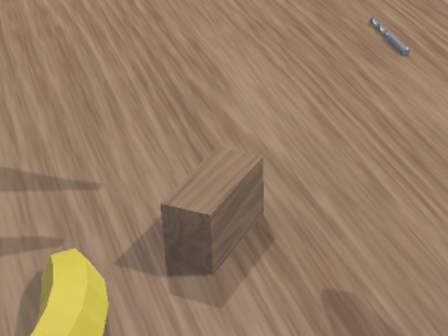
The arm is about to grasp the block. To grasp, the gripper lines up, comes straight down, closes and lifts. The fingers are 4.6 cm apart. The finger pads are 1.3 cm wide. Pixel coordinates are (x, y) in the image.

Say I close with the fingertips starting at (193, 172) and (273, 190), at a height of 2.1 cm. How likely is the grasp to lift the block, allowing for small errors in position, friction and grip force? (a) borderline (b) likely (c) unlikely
b
